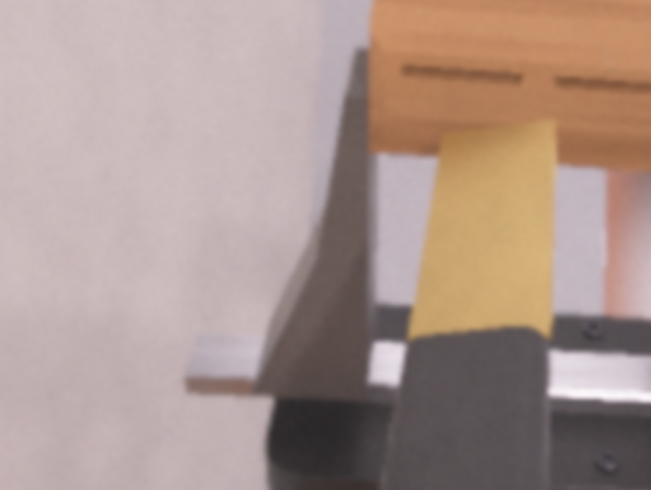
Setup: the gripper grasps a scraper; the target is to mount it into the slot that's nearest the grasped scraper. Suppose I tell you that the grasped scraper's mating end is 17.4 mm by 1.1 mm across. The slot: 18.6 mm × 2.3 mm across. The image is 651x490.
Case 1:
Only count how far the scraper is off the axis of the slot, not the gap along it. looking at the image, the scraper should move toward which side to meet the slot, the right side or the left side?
the left side

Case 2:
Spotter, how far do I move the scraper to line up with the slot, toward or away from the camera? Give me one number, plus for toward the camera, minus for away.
+3.6 mm

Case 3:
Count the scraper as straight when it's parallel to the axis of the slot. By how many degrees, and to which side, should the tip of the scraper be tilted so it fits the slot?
3° to the left

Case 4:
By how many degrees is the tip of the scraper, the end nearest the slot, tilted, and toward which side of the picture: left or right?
3° to the right

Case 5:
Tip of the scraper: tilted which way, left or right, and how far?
3° to the right

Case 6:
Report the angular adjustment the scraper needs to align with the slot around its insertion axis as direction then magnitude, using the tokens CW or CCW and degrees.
CW 16

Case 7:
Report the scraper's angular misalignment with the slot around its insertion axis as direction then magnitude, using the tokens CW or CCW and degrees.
CCW 16

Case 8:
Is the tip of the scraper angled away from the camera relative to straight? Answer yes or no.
yes

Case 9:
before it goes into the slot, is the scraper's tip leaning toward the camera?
no
